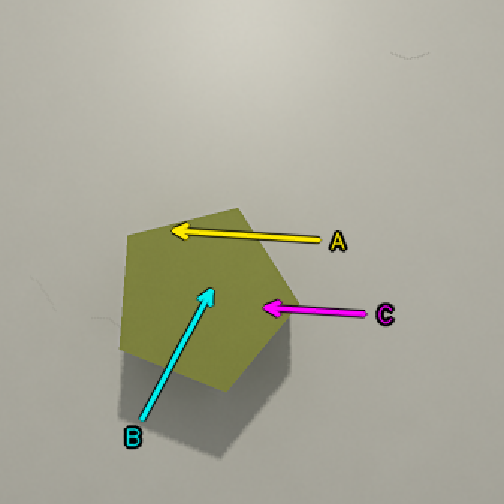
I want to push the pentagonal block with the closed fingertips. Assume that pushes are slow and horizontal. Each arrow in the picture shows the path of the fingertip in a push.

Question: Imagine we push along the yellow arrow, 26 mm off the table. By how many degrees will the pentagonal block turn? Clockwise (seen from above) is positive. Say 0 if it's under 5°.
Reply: -36
